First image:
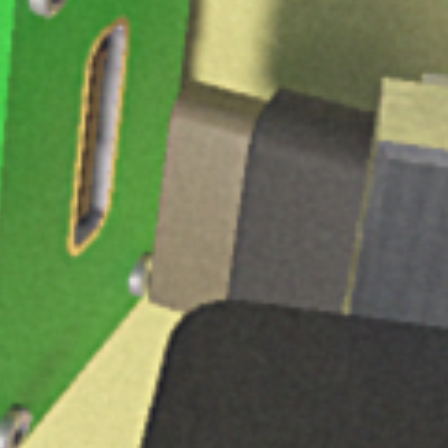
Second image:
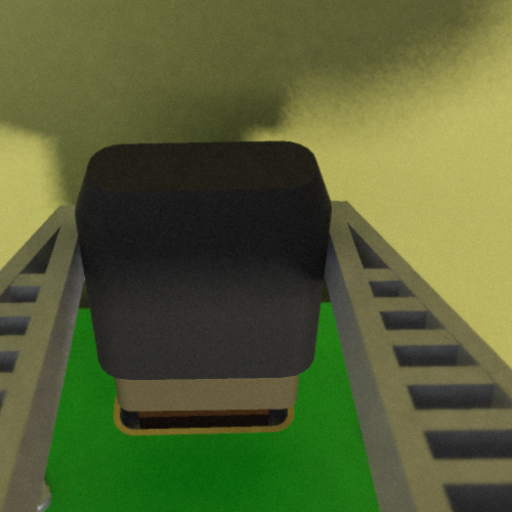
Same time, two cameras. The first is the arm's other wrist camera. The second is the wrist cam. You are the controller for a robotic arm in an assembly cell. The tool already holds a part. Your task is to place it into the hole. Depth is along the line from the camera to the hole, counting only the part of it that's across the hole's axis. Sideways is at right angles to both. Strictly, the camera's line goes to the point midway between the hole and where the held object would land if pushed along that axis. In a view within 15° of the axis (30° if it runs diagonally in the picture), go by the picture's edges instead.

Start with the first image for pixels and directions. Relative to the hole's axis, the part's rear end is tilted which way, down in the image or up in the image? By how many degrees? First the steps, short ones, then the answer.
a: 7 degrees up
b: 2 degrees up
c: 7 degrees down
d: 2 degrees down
Tip at (170, 192)
10 mm back along its center line: (257, 217)
If it were straight, that would be at (255, 220)
The difference has a component of 3.6 px up in the image
At about 9.85 px/mm, that's 3.6 / 9.85 = 0.4 mm
Its rear end leans asin(0.4 / 10) = 2° that way, so its tip points down in the image
=> b

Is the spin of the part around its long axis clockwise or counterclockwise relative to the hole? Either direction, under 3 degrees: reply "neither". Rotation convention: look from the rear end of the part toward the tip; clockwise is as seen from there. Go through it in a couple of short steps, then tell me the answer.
Across its tip, its midline runs from (158, 293) to (184, 86)
Matched to the hole, that would run from (158, 292) to (183, 86)
So it's rolled about 1° clockwise
=> neither

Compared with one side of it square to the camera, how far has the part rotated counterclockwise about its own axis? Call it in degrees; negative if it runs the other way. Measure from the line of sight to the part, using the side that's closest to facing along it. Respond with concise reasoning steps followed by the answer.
Across its tip, its midline runs from (158, 293) to (184, 86)
Square to the camera, that would run from (130, 316) to (209, 74)
So it's rolled about 36° counterclockwise
=> +36

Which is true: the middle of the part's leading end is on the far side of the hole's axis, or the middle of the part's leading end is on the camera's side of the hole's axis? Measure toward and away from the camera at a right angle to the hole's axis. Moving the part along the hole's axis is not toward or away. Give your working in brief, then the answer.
The first image: tip at (170, 192), hole at (98, 137)
The second image: tip at (207, 391), hole at (203, 407)
Let g be the gap along the axis, d the offset away from the first image's camera, and s the offset downward in the first image
s ≈ 3.1 mm
In the first image it looks 9.3 mm out along the axis: 0.93 g + 0.37 d = 9.3
In the second image it looks 0.6 mm across the axis (right is positive): 0.6 d + 0.8 s = 0.6
Solving: g = 11.2 mm, d = -3.1 mm
=> camera's side

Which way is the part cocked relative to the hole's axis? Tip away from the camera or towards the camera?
towards

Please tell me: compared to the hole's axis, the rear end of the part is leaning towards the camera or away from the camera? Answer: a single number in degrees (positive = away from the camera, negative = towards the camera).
+3
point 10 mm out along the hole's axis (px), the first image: (178, 163)
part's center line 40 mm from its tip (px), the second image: (202, 181)
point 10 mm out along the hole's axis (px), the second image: (202, 371)
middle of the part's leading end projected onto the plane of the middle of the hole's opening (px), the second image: (207, 431)
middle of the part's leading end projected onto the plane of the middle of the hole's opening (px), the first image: (78, 160)
